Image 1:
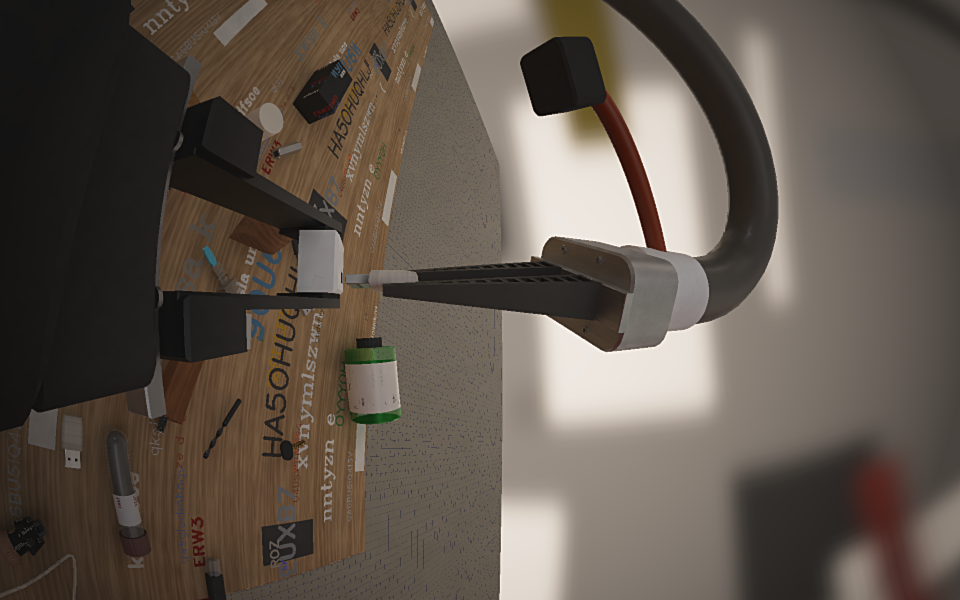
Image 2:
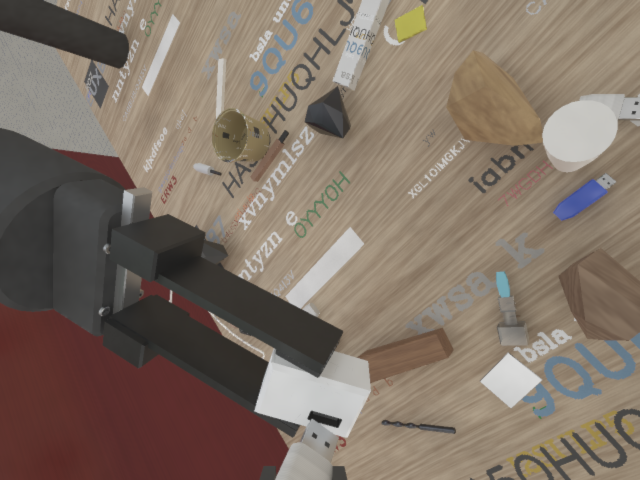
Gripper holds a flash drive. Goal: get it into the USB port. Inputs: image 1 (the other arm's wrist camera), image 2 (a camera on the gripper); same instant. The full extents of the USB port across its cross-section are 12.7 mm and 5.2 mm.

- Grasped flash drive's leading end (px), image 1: (349, 281)
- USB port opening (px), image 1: (341, 278)
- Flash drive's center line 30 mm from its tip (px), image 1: (409, 281)
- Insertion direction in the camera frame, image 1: [-0.95, 0.00, -0.31]
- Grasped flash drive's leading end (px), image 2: (323, 431)
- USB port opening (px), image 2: (324, 419)
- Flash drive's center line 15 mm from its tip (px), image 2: (309, 466)
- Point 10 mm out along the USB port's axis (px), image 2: (323, 443)
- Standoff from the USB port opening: 3.7 mm
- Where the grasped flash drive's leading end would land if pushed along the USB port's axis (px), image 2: (323, 422)
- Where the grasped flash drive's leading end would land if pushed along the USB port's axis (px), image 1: (341, 281)

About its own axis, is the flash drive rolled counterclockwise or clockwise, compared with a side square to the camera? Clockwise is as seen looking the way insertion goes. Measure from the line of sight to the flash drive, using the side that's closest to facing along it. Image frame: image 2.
Clockwise

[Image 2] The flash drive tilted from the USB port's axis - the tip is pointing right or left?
Right

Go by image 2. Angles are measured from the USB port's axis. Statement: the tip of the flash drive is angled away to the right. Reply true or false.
true

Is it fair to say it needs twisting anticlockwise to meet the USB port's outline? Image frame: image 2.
Yes

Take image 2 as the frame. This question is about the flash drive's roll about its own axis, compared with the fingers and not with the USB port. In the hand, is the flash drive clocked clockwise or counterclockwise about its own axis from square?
Clockwise

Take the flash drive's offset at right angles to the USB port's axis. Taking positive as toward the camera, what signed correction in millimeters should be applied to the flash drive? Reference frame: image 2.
+1.6 mm

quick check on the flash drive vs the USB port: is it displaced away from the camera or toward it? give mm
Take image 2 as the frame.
away from the camera, 1.6 mm
